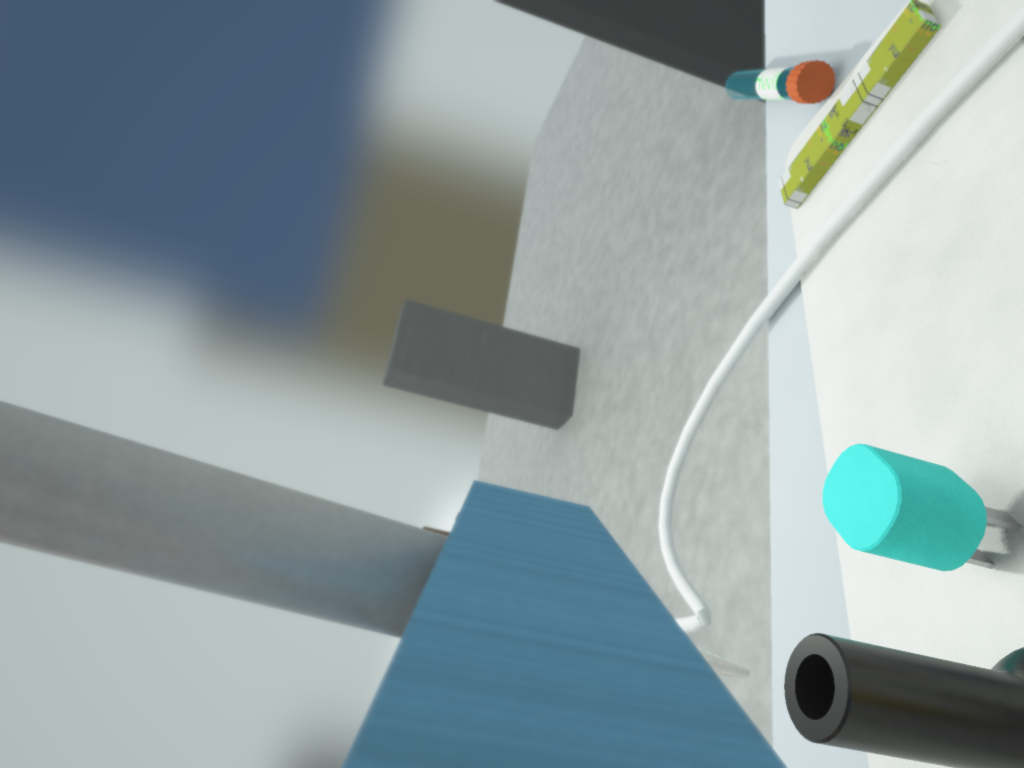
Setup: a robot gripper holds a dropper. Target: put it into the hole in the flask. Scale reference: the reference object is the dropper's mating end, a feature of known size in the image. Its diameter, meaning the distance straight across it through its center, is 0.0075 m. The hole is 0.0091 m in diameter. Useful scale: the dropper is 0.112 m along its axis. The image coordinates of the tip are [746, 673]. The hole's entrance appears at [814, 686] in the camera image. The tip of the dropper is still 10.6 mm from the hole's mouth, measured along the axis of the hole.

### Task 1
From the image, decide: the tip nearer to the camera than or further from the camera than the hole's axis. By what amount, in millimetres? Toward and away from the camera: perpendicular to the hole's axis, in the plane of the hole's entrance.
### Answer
further, 1.0 mm
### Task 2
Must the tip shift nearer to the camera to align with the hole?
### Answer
yes
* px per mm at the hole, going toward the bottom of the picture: 7.2
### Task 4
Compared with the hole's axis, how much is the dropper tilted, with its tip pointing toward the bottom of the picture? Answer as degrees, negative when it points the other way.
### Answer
3
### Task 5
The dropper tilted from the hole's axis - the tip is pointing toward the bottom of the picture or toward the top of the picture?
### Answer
down
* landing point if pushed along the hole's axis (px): [809, 685]
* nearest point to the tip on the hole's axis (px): [750, 673]
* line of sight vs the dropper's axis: 45°
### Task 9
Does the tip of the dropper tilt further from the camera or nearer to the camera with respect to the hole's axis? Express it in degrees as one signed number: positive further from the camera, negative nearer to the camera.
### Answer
12
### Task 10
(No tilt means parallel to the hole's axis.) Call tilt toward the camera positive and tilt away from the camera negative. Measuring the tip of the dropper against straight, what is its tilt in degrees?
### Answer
-12°
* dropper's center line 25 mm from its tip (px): [607, 635]
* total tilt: 13°
